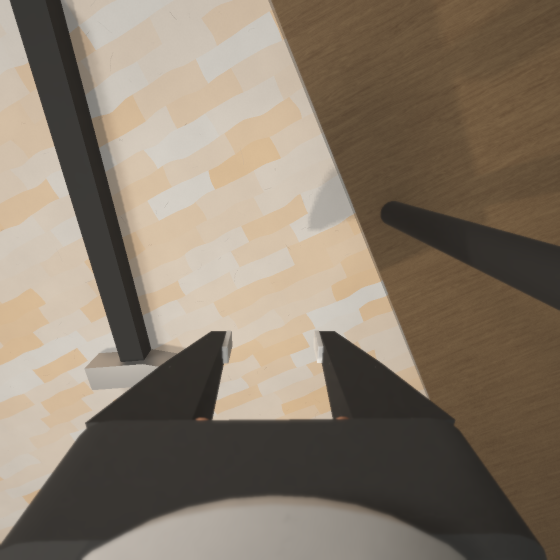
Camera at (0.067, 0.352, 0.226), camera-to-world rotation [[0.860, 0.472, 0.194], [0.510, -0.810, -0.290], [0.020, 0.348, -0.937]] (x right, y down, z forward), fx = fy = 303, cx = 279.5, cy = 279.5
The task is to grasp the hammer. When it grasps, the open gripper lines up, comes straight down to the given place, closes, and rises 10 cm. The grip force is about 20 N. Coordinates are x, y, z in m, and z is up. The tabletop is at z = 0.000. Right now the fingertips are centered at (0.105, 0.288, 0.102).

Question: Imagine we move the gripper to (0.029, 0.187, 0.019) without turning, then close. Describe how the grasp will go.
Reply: The fingers miss it, and close on air.

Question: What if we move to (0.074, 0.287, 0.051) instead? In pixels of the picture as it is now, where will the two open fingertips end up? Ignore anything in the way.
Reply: (197, 271) and (260, 271)

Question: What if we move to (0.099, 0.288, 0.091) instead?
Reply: (224, 321) and (300, 321)
